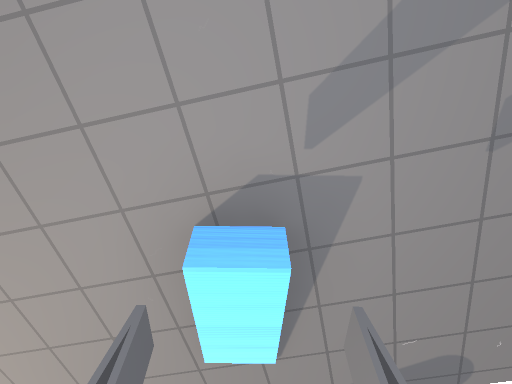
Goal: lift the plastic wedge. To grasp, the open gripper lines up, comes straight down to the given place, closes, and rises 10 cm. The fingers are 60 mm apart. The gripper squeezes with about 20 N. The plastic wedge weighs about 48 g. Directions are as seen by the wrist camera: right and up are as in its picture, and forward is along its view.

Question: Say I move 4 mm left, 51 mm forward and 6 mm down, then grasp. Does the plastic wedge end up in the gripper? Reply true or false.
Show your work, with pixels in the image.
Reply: Open fingertips: (177, 293) and (307, 294)
Their height above the table: 8 mm
Way in: clear.
The fingers overlap it by 13 mm from their tips.
Width at the pads: 38 mm
Once gripped, the pads press on it head-on.
Weight: about 48 g
Center of mass: (239, 297), 1 mm horizontally from the middle of where it's gripped
The pads can hold that.
Answer: true

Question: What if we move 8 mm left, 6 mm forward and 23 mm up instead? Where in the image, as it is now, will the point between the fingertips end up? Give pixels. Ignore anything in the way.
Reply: (226, 248)

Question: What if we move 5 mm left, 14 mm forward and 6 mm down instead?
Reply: (234, 327)

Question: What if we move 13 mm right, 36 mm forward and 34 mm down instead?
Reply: (281, 371)

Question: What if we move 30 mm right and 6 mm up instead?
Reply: (347, 307)
